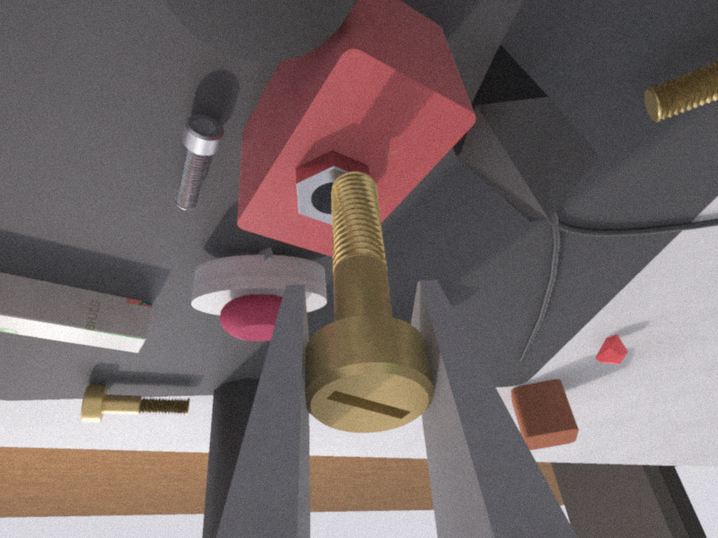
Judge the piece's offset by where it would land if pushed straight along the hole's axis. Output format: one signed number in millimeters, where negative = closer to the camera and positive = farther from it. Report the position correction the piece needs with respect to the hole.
5.4
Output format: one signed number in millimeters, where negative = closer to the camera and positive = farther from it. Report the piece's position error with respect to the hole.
-5.4
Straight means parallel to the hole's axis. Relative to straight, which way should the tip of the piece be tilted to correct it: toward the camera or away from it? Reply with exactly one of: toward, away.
toward
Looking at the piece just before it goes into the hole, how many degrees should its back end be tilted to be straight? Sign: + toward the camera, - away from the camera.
-8°
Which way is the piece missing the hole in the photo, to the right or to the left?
It's missing it to the right.
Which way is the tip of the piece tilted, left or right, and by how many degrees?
Right, 2 degrees
